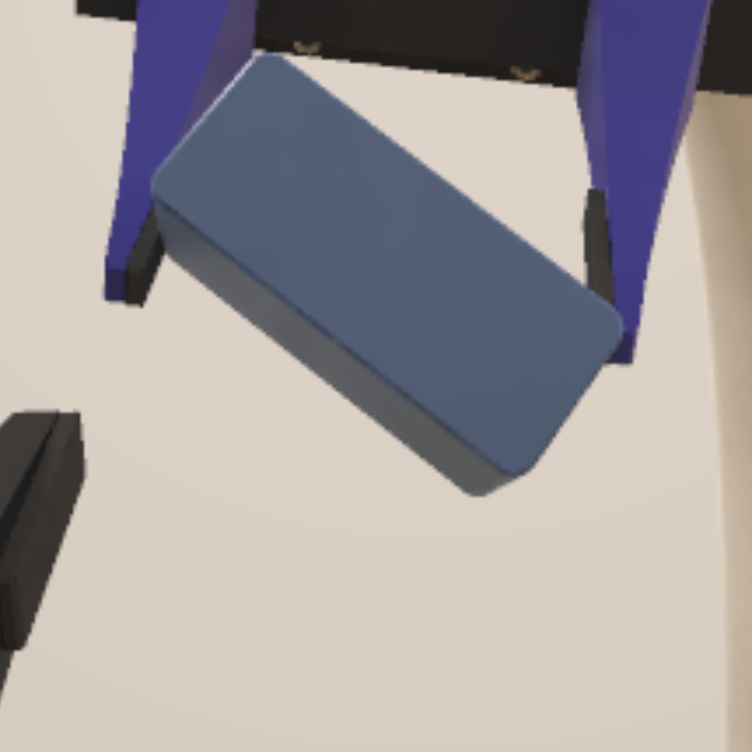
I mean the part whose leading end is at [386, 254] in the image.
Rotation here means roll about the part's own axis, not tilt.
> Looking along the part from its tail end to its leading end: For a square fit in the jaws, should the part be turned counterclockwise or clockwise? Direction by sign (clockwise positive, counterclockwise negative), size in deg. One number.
30.0
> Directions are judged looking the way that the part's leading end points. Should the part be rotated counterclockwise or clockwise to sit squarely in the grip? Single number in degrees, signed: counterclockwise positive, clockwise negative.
-30.0
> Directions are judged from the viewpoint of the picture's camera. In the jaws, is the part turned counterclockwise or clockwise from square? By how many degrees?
Clockwise, 30.0°
